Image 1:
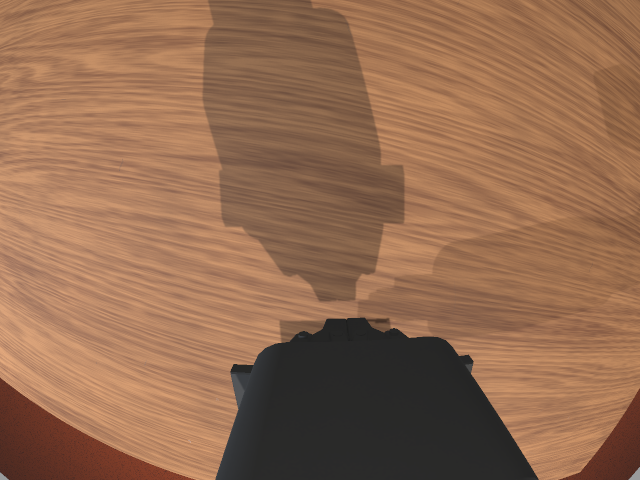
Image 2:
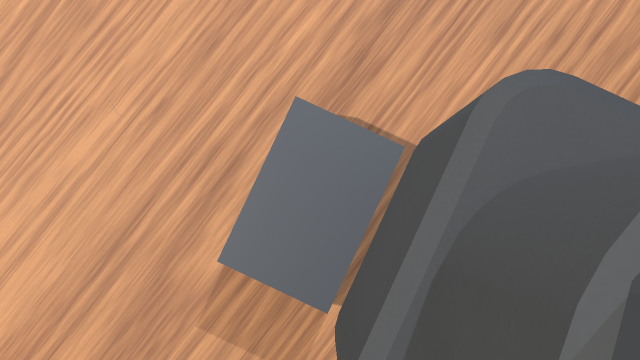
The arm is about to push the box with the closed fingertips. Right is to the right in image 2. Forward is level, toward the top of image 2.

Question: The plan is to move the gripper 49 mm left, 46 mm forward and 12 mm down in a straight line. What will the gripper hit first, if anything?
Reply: The box
